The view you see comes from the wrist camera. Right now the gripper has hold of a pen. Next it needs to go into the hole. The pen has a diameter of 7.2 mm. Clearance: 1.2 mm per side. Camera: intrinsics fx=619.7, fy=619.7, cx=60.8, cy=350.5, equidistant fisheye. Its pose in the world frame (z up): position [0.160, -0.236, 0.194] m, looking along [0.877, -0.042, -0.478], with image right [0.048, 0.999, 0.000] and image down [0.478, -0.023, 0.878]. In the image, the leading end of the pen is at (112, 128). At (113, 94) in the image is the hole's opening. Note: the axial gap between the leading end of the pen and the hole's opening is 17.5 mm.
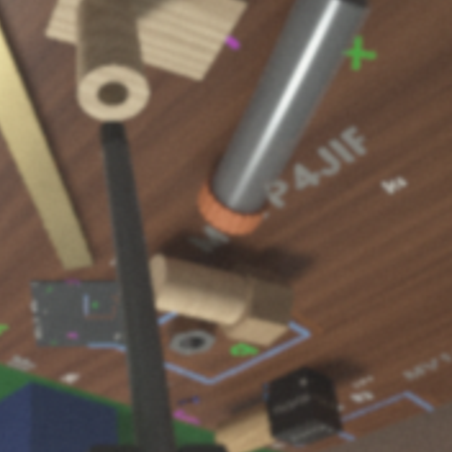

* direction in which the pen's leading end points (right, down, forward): [-0.03, -0.83, 0.56]
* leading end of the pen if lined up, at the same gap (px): (117, 133)
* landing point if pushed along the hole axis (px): (108, 88)

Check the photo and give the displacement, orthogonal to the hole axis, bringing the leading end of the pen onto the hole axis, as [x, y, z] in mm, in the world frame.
[1.9, 1.3, 0.0]

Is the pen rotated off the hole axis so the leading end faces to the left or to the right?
left

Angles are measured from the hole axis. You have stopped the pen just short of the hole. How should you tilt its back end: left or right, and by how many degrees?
Left, 2°

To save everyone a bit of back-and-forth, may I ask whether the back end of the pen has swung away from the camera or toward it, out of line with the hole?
Toward

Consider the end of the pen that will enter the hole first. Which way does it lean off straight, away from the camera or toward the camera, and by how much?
Away from the camera, 5°

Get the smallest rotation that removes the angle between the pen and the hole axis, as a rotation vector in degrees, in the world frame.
[2, 5, 0]

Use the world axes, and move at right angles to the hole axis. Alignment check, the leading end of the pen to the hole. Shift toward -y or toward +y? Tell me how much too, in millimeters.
+y, 1 mm

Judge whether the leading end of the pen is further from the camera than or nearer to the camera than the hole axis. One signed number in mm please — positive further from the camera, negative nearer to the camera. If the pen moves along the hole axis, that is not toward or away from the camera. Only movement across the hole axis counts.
-2

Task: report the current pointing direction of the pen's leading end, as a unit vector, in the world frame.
[0.09, -0.04, -1.00]

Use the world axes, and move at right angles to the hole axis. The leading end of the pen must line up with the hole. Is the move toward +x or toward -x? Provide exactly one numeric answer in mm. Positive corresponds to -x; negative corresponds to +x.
-2
